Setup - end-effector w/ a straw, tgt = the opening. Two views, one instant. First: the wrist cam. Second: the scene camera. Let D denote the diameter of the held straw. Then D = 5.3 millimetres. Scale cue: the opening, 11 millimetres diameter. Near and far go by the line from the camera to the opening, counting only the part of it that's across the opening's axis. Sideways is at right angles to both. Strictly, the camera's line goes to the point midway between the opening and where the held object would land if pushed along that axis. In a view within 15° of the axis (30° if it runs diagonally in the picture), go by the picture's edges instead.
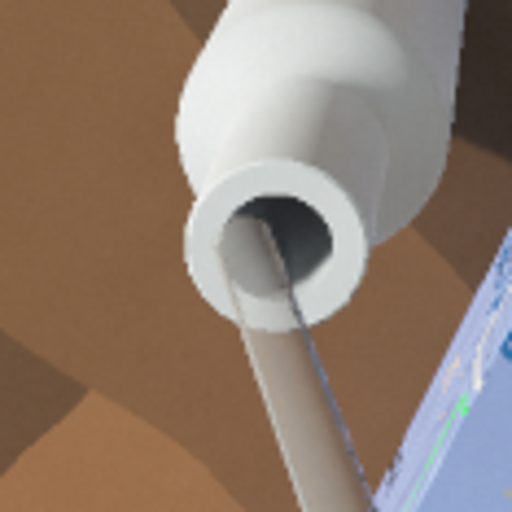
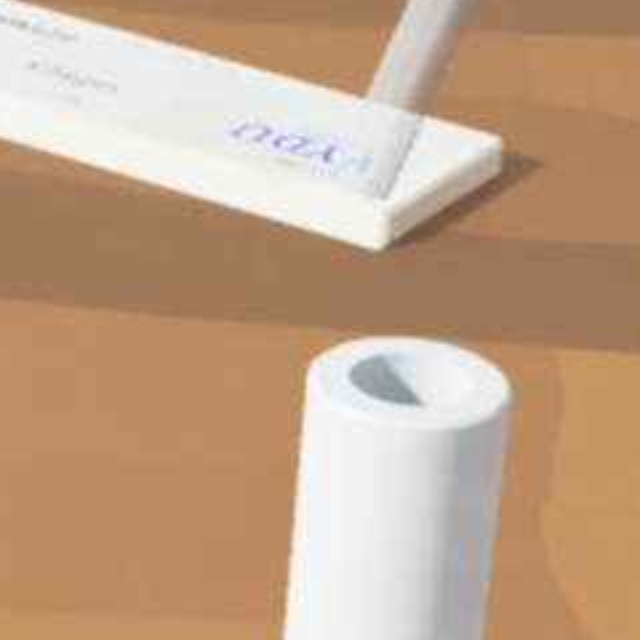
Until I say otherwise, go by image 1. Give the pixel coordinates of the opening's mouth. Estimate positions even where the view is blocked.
[276, 248]
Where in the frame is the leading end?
[242, 241]
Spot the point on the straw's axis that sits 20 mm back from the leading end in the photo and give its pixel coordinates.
[286, 363]
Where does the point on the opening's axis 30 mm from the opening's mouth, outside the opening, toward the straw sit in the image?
[241, 364]
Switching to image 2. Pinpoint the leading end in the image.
[360, 185]
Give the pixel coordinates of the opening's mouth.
[410, 379]
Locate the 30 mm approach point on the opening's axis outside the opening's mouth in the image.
[444, 54]
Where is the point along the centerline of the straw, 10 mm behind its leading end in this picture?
[408, 80]
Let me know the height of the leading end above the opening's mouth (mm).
16.7
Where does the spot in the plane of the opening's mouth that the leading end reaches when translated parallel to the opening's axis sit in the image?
[343, 360]
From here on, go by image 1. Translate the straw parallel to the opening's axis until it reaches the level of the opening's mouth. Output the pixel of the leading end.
[262, 185]
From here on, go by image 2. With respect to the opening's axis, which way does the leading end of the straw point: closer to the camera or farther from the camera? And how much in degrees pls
7° closer
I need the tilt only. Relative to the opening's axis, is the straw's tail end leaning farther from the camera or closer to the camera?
farther
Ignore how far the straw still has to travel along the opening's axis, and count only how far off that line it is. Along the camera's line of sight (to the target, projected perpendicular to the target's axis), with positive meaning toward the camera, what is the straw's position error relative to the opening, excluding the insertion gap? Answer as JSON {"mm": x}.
{"mm": -2.5}
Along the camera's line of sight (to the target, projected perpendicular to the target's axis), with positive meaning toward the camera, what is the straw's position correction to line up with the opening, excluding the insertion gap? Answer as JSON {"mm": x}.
{"mm": 2.5}
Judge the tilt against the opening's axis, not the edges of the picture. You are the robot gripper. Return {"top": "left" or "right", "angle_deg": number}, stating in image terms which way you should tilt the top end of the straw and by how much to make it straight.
{"top": "left", "angle_deg": 19}
